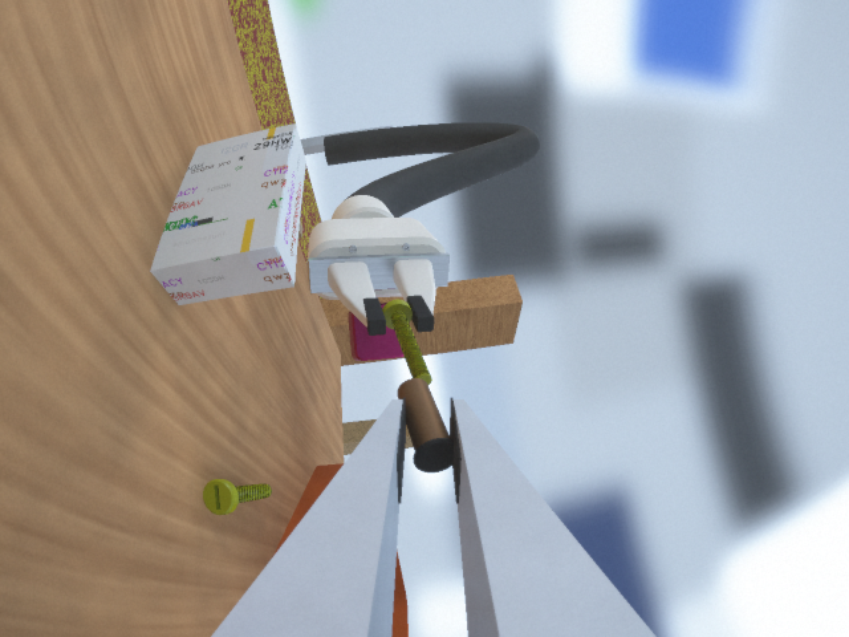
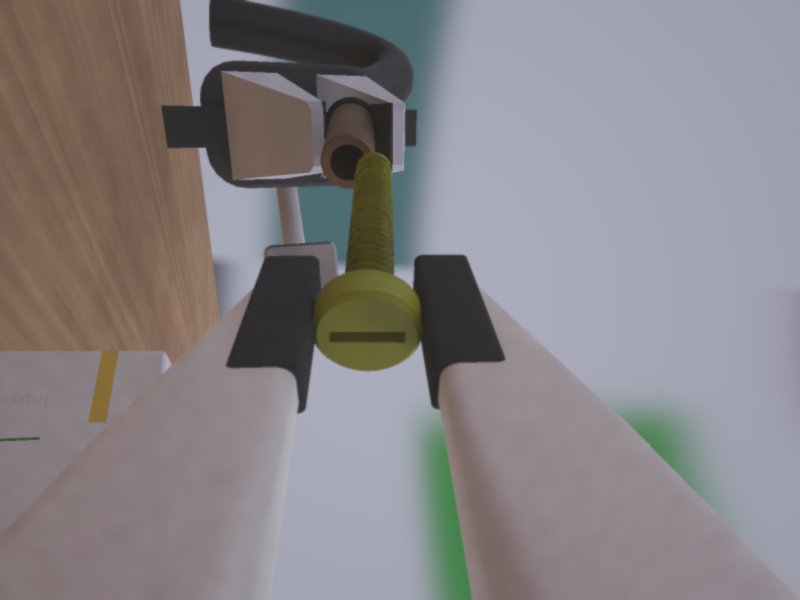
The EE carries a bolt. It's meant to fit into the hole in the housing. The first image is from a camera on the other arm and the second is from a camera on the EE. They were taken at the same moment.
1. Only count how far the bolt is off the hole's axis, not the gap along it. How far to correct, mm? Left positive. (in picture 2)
5.8 mm

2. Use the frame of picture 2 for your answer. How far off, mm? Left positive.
-5.8 mm

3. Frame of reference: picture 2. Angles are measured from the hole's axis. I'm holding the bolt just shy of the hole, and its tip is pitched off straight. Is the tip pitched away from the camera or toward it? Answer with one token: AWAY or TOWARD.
TOWARD

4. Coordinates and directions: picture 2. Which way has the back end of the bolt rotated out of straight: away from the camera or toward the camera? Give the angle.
Away from the camera, 7°

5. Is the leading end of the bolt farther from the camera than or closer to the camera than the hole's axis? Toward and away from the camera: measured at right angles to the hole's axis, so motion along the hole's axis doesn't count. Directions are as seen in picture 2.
closer

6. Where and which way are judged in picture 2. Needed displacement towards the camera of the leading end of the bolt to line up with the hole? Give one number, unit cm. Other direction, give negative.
-0.08

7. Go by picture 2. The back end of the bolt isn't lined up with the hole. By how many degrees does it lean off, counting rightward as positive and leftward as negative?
-2°

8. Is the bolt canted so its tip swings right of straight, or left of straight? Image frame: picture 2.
Right

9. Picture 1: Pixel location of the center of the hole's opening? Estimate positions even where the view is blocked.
[412, 390]

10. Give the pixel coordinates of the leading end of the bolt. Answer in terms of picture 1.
[423, 381]

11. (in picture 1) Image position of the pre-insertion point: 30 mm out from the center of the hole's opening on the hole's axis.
[398, 351]

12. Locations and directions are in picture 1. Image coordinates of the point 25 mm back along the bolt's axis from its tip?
[409, 345]

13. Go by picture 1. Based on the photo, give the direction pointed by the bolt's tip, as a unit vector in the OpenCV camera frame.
[0.26, 0.55, -0.79]

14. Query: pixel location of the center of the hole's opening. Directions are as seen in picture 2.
[348, 162]

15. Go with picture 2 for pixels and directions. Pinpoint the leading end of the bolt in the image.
[373, 168]

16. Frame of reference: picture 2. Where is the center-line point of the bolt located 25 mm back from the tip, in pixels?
[371, 226]

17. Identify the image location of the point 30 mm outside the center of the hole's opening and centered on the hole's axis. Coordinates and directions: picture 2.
[344, 213]

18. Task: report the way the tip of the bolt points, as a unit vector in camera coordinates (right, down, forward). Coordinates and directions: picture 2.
[-0.02, -0.63, 0.77]

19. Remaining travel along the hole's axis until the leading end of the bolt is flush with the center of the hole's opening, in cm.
0.61 cm

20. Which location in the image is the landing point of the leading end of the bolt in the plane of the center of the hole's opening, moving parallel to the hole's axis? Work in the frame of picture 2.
[373, 160]

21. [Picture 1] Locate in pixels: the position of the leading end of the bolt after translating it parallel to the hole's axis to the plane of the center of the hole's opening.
[427, 390]
